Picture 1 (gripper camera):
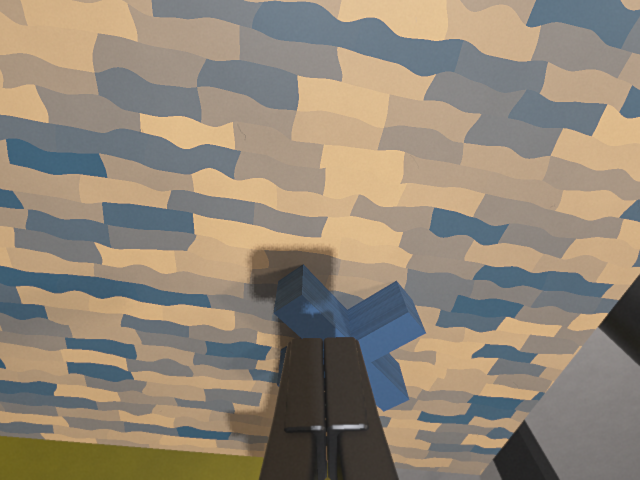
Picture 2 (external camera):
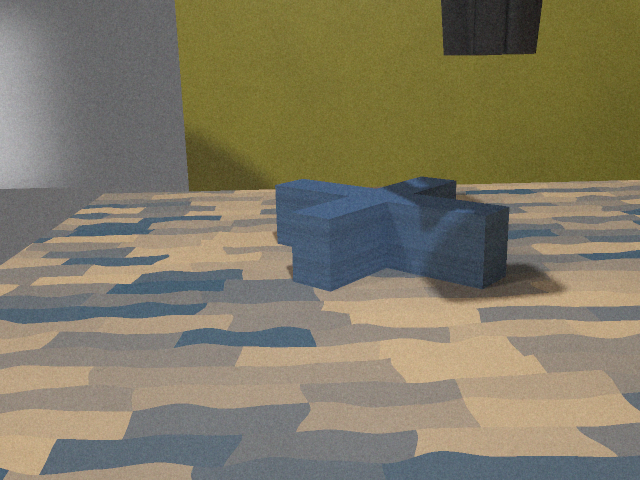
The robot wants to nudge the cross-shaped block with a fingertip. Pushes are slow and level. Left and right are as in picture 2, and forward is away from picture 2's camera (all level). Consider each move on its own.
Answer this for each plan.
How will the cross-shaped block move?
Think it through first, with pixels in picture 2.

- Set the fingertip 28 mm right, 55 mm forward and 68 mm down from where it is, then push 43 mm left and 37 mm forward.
Center of mass: (381, 227)
Path: (518, 223) to (402, 206)
Looking along the push, its line passes 34 mm right of the center of mass.
Pushing on the right turns it counterclockwise.
Answer: It slides, and turns counterclockwise by about 35° (seen from above).

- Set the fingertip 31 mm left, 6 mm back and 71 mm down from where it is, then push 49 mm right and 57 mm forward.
Center of mass: (381, 227)
Path: (387, 285) to (496, 236)
Looking along the push, its line passes 39 mm right of the center of mass.
Pushing on the right turns it counterclockwise.
Answer: It slides, and turns counterclockwise by about 40° (seen from above).
